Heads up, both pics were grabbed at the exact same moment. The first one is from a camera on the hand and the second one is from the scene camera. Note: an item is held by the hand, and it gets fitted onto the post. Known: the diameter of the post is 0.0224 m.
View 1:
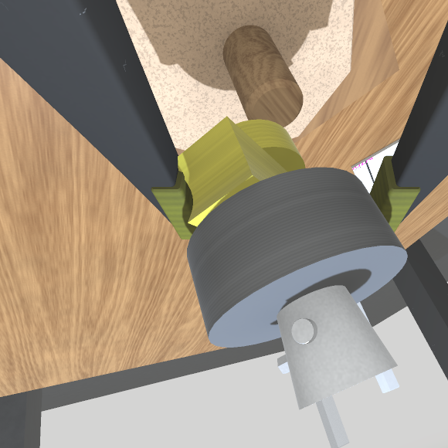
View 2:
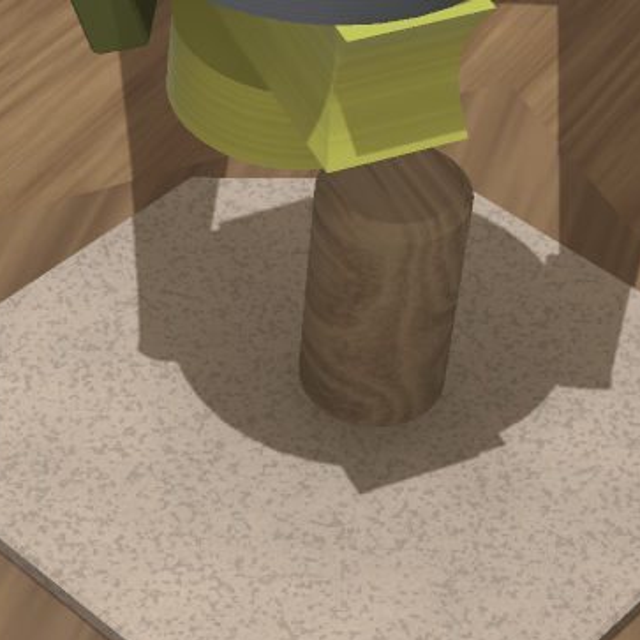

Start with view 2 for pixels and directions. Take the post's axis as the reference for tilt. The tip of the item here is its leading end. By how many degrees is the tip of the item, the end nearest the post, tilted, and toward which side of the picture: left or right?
3° to the left

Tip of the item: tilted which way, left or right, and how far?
3° to the left

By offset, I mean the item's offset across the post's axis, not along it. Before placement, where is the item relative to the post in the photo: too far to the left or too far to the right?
It's too far to the left.

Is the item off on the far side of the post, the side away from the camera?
No

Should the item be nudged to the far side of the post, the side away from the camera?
Yes

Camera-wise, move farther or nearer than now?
Farther
